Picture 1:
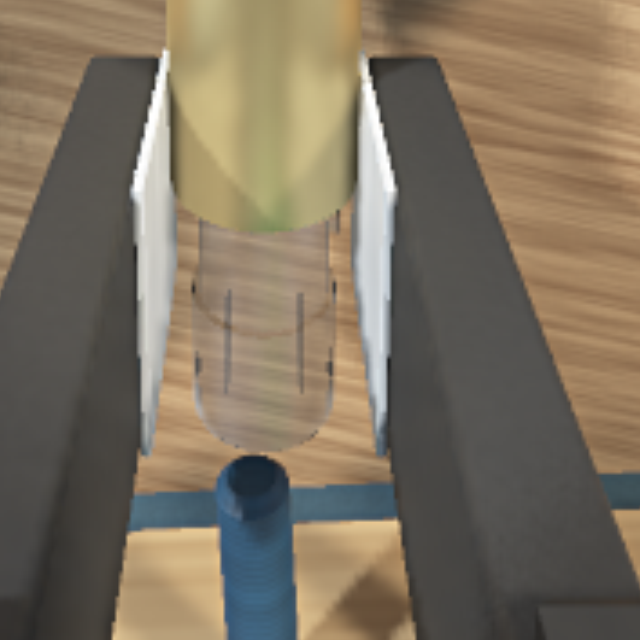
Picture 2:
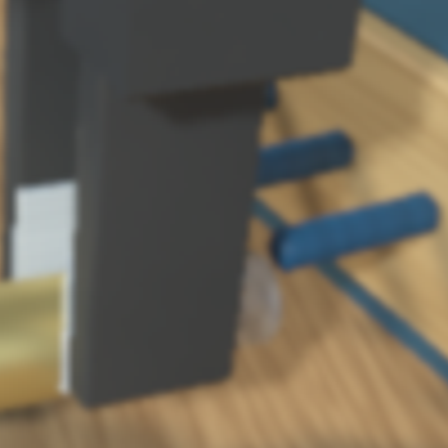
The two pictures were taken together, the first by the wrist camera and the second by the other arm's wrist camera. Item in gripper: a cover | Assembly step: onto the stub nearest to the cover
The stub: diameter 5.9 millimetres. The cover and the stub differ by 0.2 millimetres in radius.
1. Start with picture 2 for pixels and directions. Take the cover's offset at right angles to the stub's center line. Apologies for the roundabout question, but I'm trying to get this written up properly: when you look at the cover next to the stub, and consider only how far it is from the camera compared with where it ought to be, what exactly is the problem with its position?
It's too far from the camera

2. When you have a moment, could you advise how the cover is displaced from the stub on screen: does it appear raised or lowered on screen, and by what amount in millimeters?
Lowered, 5.0 mm

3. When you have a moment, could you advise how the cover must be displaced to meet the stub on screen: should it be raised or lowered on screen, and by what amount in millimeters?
Raised, 5.0 mm

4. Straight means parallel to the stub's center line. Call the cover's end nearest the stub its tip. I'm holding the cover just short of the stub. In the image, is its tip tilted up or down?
Down

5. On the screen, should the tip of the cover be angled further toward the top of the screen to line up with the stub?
Yes
